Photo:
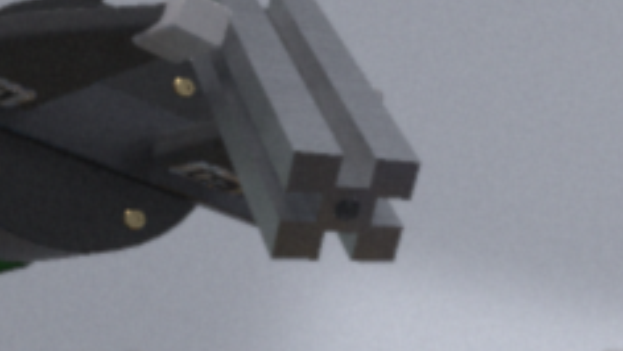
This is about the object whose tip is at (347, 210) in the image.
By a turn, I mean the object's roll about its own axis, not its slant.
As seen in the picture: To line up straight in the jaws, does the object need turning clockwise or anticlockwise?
clockwise
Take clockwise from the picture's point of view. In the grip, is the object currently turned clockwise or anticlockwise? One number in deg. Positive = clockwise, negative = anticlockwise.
-21.3
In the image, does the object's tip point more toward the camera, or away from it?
toward
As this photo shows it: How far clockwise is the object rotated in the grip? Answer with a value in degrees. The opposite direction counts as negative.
-21.3
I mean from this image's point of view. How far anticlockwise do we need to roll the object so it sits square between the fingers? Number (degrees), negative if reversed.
-21.3
